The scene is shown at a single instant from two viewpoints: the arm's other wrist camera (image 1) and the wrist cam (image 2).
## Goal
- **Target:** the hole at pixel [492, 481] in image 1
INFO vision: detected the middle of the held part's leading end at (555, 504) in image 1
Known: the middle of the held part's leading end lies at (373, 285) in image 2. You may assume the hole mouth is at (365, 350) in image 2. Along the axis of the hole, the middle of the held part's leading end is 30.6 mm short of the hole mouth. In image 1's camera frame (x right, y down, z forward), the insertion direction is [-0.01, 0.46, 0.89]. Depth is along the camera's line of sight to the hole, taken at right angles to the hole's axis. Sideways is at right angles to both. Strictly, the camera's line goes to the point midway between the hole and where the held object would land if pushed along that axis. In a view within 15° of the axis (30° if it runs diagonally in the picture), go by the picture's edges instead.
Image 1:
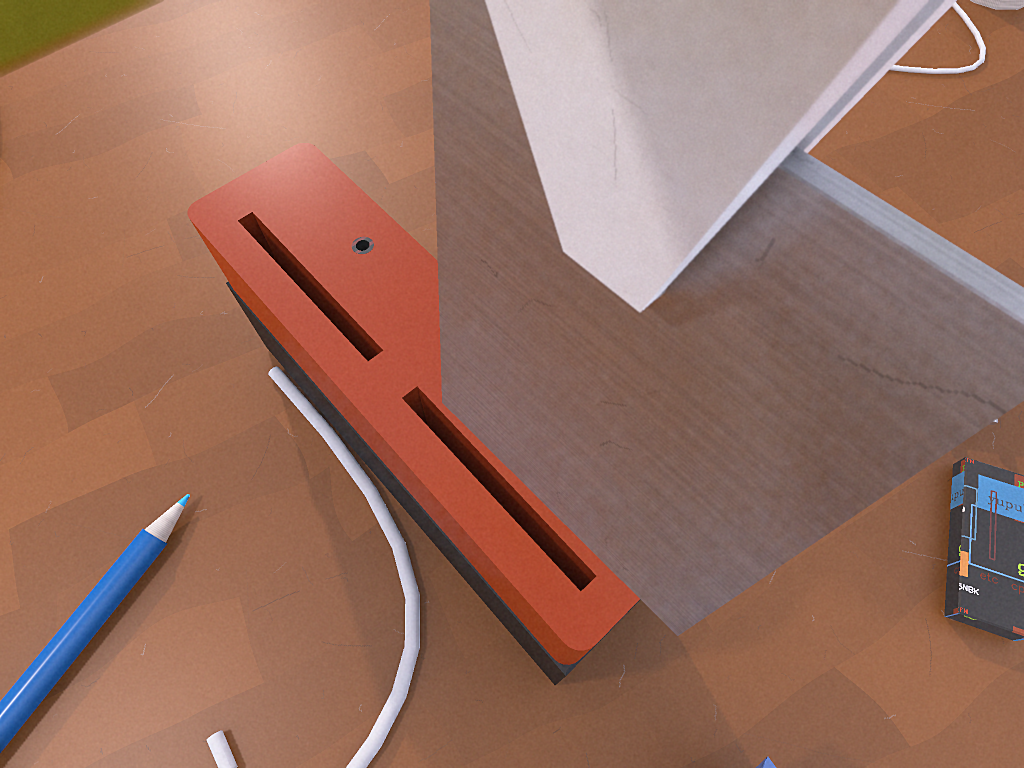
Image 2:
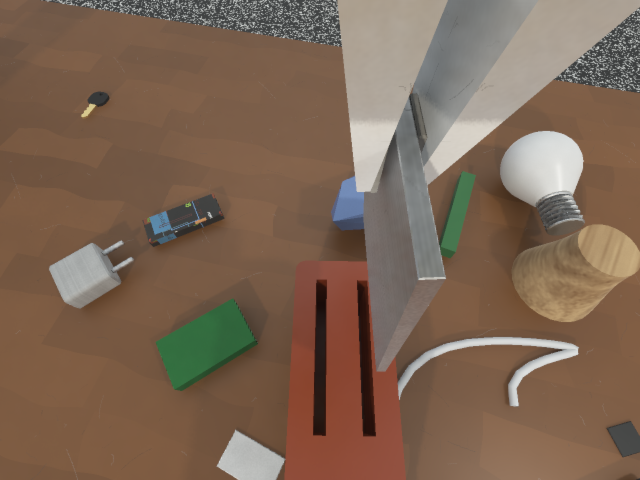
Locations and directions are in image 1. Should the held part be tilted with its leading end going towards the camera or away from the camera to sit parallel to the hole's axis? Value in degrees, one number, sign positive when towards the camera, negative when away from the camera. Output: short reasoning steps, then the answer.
If it were straight, the held part would be seen about 18° from end-on
It's seen about 23° from end-on
Its tail end leans 23 - 18 = 5° away from the camera, so its leading end points towards the camera
Answer: -5

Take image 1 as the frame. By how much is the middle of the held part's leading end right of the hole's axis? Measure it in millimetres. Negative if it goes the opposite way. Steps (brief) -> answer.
Leading end at (555, 504), hole at (492, 481)
Gap along the axis ≈ 30.6 mm
Pushed straight in, it lands at (547, 541)
Its miss has a component of 57.9 px right
Scale that way ≈ 3.93 px/mm
Offset = 57.9 / 3.93 = 14.7 mm
Answer: +14.7

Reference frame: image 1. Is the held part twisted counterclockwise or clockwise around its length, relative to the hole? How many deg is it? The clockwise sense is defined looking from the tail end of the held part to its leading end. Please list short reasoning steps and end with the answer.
Across its leading end, its midline runs from (447, 398) to (682, 630)
Matched to the hole, that would run from (450, 396) to (679, 633)
So it's rolled about 1° counterclockwise
Answer: 1 deg counterclockwise

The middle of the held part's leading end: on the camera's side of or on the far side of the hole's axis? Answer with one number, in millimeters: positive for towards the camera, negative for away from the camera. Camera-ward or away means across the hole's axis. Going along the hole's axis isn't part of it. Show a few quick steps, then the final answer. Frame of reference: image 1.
Image 1: leading end at (555, 504), hole at (492, 481)
Image 2: leading end at (373, 285), hole at (365, 350)
Let g be the gap along the axis, d the offset away from image 1's camera, and s the offset to the right in image 1
s ≈ 14.7 mm
In image 1 it looks -5.6 mm out along the axis: 0.33 g + 0.94 d - 0.12 s = -5.6
In image 2 it looks 23.2 mm out along the axis: 0.22 g - 0.96 d + 0.16 s = 23.2
Solving: g = 30.4 mm, d = -14.8 mm
Answer: +14.8
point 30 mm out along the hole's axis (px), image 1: (490, 435)
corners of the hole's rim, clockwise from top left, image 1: (401, 397), (417, 386), (596, 575), (580, 591)
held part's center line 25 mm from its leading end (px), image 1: (574, 452)
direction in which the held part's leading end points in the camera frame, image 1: [-0.07, 0.52, 0.85]
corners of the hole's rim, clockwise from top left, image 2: (356, 280), (367, 280), (375, 436), (362, 436)
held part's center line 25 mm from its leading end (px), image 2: (376, 260)
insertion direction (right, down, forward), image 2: [0.00, 0.47, 0.88]
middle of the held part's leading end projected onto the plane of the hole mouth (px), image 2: (364, 306)
